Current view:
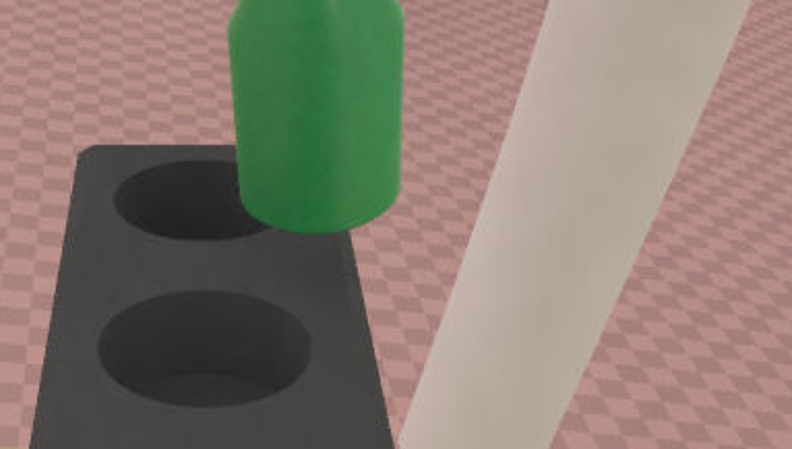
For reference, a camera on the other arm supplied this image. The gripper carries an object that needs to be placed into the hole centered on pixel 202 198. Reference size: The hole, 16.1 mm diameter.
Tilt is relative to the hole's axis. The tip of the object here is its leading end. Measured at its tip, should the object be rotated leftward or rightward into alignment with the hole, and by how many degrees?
Leftward, 5.3°
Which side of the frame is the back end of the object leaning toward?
Left
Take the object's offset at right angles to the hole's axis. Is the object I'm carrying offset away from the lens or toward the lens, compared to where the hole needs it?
It's offset toward the lens.
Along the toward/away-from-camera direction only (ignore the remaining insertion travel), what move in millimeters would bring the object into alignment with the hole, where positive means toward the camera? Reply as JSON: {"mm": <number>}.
{"mm": -11}
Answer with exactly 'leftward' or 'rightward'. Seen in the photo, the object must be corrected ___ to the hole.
leftward
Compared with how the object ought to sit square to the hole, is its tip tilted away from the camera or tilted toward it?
Away from the camera
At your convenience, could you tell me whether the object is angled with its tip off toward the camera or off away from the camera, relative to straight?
Away
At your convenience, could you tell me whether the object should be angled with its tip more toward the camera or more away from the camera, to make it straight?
Toward
